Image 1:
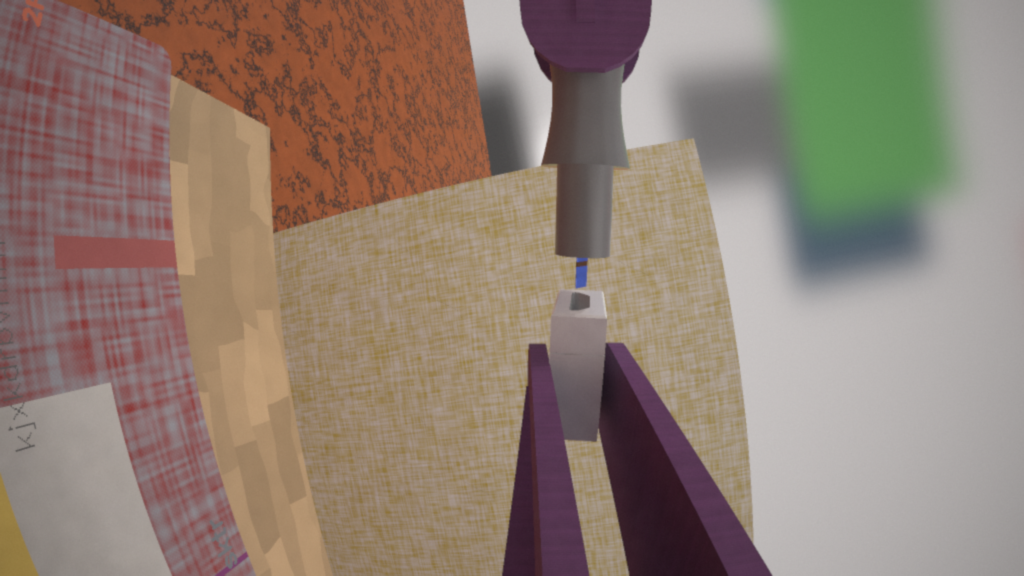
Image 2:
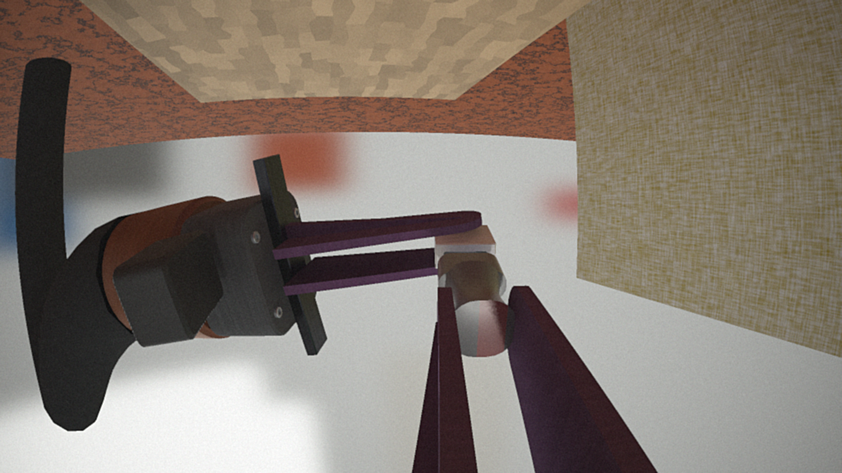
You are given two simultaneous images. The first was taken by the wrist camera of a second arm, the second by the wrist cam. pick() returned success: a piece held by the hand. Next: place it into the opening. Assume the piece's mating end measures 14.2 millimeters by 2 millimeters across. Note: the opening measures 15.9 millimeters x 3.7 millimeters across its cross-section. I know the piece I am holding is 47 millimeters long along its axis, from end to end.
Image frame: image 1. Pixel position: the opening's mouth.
(580, 300)
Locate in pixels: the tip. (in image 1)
(581, 281)
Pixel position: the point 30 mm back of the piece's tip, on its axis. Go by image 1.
(586, 121)
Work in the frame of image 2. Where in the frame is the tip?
(466, 260)
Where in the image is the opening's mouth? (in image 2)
(465, 256)
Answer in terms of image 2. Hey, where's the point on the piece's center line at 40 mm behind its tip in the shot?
(479, 316)
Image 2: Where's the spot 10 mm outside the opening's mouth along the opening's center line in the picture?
(468, 266)
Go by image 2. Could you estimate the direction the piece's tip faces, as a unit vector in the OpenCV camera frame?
[0.02, -0.31, 0.95]
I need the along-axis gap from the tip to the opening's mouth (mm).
4 mm
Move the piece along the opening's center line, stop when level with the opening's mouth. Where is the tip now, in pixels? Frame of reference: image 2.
(465, 256)
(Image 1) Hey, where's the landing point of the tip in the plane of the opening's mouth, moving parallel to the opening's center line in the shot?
(580, 300)
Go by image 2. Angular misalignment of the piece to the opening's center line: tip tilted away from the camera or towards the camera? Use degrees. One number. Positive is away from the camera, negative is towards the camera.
0
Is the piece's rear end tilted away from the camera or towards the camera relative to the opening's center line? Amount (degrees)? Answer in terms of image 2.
0 degrees
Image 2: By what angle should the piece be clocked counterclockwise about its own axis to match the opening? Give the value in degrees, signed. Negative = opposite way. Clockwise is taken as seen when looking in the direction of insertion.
0
